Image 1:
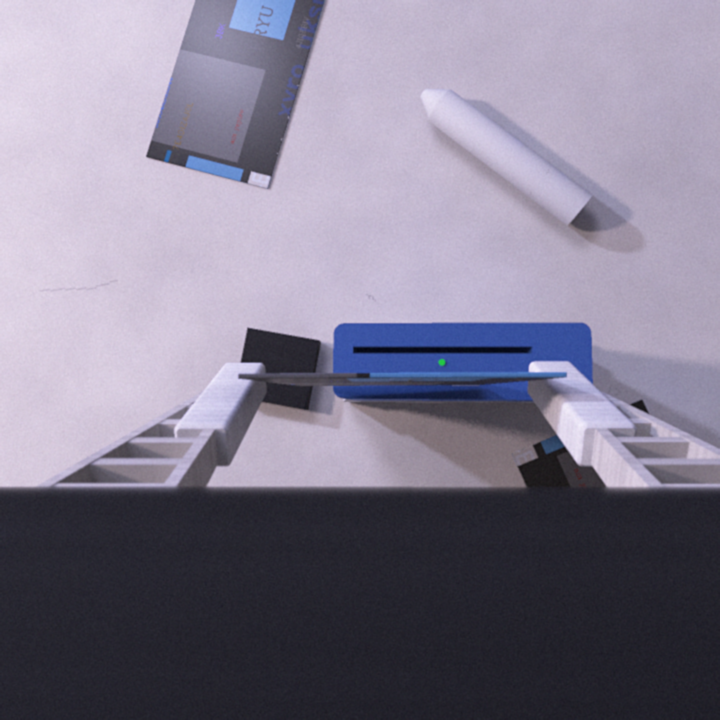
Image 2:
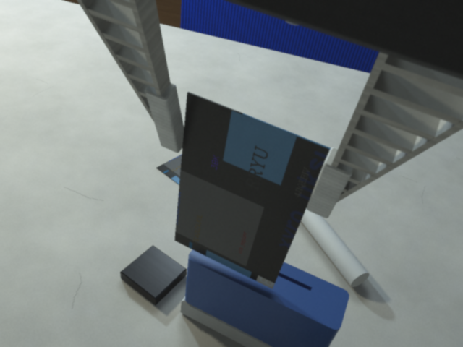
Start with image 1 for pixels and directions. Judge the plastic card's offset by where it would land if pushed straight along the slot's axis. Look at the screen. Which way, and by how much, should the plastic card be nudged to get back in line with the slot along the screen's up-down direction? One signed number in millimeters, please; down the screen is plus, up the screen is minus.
-10.7 mm

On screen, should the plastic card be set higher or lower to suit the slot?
higher

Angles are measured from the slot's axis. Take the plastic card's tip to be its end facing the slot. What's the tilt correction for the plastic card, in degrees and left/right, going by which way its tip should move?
2° right

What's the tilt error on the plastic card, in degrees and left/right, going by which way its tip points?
2° left

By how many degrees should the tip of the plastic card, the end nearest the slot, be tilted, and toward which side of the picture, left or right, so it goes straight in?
2° to the right

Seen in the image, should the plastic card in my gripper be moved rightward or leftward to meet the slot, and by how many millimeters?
Rightward, 16.1 mm

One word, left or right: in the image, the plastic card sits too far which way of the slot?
left
